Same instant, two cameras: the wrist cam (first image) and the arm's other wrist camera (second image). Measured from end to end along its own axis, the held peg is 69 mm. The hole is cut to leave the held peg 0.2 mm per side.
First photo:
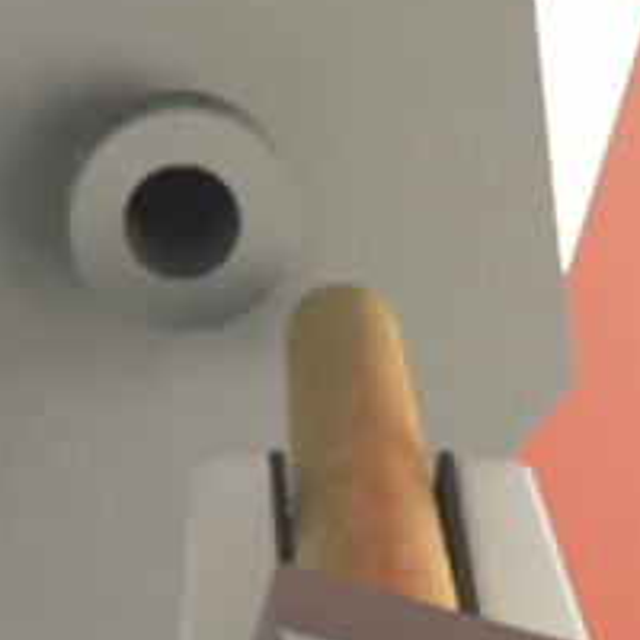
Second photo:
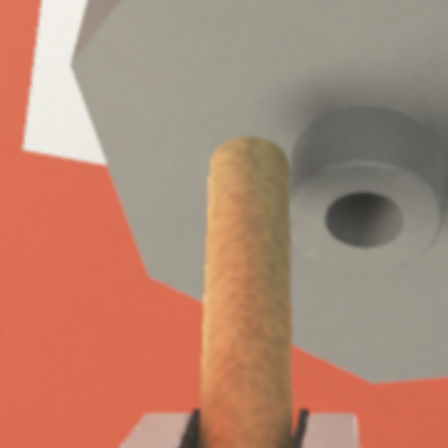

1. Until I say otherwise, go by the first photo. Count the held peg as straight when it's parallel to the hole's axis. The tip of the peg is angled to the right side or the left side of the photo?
It is angled to the right side.
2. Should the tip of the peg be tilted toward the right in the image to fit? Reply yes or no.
no
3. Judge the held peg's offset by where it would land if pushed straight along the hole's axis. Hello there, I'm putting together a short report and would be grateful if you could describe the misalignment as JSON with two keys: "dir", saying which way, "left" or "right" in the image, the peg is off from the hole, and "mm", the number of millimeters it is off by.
{"dir": "right", "mm": 11.5}
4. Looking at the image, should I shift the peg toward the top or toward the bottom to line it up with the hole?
Shift it toward the top of the image.
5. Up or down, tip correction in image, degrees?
Down 2°
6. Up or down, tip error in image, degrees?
Up 2°
